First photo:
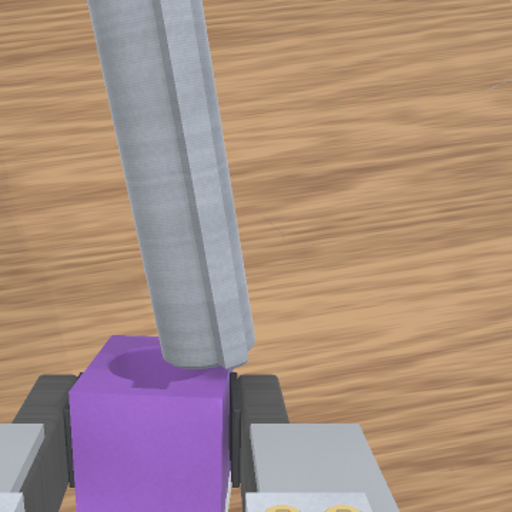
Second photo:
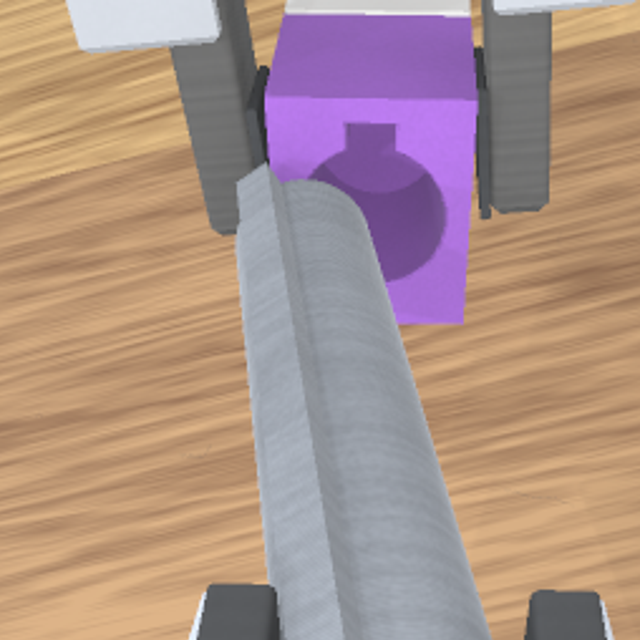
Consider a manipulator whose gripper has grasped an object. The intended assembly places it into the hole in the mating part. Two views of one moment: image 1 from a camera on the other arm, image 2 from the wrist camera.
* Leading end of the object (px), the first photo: (209, 351)
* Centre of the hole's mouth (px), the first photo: (160, 362)
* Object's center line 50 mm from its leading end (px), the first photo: (164, 105)
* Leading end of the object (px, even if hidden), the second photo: (302, 242)
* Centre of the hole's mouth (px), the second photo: (371, 220)
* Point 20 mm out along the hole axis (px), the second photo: (366, 294)
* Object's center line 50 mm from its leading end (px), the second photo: (341, 440)
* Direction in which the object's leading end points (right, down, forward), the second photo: [-0.15, -0.69, 0.71]
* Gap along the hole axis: 0.19 cm
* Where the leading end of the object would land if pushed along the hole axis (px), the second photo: (303, 235)
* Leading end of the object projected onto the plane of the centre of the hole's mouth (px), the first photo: (209, 360)

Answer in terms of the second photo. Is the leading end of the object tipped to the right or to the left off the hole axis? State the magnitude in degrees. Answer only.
Left, 9 deg

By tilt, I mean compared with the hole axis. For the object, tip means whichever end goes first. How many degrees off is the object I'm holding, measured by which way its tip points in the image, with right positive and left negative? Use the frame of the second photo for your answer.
-9°

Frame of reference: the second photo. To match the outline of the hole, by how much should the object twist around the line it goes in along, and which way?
Clockwise, 30°.

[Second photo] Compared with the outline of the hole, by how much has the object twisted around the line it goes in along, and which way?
Anticlockwise, 30°.

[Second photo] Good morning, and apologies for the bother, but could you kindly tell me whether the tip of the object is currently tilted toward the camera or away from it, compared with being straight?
Away

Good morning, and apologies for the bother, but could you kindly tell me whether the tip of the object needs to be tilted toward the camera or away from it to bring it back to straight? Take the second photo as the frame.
Toward

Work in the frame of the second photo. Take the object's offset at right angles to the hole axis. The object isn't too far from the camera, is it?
Yes, it is.

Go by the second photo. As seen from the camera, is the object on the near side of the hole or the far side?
far
